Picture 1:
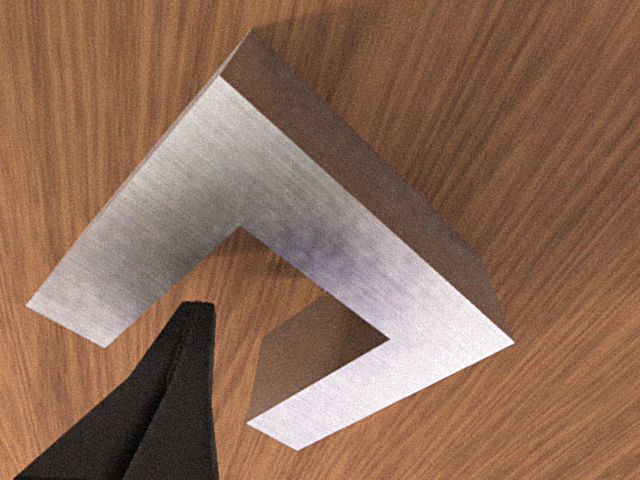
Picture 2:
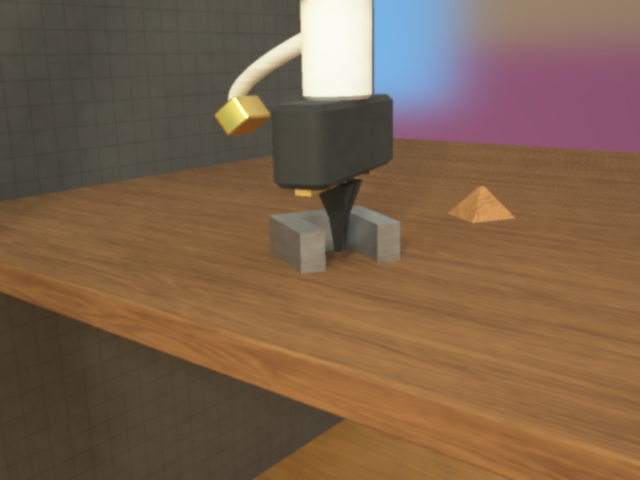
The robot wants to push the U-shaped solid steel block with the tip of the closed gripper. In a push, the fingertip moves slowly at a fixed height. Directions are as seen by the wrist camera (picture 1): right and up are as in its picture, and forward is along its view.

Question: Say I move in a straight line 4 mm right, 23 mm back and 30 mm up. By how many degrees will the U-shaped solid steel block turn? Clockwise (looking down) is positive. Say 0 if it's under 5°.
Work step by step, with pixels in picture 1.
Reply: The push goes from (199, 307) to (191, 197).
In picture 1, it goes mostly up.
The center of mass is at (295, 265). Projected to the push's height, it's at (296, 255).
The push's line passes left of the center of mass.
Pushing up, left of the center of mass, turns it clockwise.
Answer: 20
